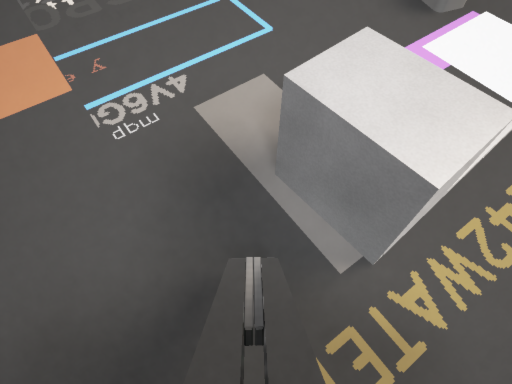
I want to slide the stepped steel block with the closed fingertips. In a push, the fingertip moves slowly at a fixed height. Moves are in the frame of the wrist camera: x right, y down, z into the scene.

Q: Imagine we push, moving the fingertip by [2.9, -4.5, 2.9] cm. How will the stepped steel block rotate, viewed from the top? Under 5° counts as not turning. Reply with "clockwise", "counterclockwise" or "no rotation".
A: clockwise
